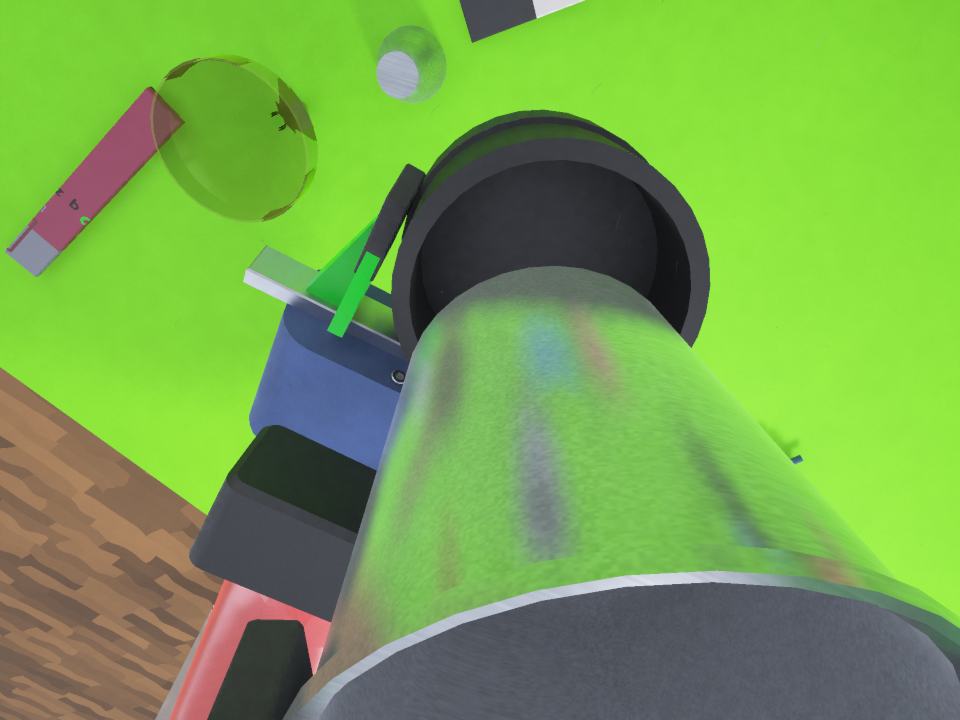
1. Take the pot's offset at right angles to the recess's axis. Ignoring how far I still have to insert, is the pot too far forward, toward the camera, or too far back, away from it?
It's too far back.
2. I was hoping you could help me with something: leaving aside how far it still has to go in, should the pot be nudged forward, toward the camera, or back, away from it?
forward
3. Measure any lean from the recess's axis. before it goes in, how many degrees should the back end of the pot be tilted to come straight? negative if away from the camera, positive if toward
+2°
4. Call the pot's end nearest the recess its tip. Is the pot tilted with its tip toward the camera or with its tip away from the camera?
It's tilted 2° with its tip toward the camera.
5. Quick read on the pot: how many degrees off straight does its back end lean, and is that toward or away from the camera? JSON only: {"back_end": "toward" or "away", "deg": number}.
{"back_end": "away", "deg": 2}
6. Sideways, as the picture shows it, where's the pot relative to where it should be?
Too far left
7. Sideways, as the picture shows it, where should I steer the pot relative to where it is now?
Further right
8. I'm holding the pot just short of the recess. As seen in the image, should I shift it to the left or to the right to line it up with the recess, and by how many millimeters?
To the right, 5.0 mm
